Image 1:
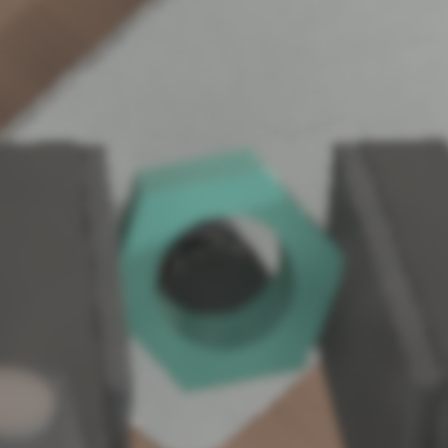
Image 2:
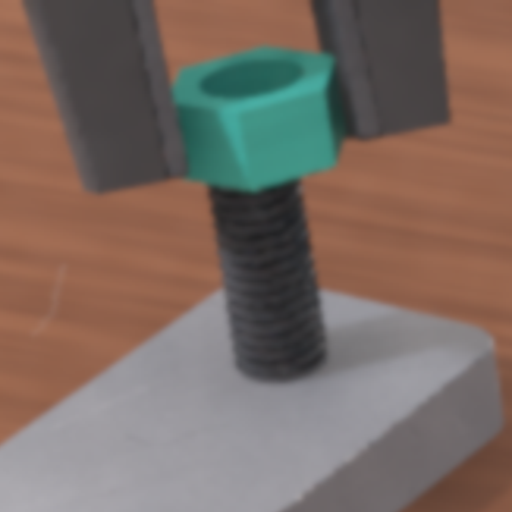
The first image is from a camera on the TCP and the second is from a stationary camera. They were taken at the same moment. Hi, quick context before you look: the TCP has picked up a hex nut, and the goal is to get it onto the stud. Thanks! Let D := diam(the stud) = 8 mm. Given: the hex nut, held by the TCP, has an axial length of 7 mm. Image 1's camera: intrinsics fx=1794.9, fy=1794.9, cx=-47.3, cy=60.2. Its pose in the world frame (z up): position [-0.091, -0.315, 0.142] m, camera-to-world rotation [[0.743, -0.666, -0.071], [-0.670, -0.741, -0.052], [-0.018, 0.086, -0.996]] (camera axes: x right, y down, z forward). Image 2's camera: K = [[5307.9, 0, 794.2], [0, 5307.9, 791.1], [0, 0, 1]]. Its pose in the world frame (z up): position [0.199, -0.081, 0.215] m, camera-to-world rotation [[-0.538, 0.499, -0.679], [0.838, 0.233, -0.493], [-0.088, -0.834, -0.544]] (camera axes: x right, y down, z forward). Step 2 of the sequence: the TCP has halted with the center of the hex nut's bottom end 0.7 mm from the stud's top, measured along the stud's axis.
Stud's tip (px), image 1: (221, 304)
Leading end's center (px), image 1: (211, 252)
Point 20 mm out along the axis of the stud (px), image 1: (269, 387)
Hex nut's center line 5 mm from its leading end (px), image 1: (221, 275)
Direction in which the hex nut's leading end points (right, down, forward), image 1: [0.02, -0.17, 0.99]
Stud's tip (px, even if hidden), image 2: (248, 149)
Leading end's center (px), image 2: (264, 157)
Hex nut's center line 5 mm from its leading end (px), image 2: (255, 99)
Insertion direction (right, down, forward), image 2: [0.09, 0.83, 0.54]
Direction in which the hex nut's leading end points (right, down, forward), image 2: [0.11, 0.87, 0.48]
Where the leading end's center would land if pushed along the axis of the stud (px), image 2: (265, 165)
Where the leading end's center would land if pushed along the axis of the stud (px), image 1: (209, 250)

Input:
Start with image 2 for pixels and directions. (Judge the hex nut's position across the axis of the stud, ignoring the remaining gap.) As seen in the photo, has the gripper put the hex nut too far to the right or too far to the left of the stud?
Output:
It has put it too far to the right.

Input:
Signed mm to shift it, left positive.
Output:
1.2 mm

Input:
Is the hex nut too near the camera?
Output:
Yes

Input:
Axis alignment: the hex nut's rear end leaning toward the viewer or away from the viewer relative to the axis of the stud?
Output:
Away

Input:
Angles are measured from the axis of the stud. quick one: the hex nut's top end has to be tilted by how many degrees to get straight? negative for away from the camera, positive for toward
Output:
+5°

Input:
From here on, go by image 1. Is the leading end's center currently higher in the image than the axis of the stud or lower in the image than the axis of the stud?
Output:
Higher

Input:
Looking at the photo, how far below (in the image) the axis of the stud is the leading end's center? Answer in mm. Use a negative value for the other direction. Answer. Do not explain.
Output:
-3.5
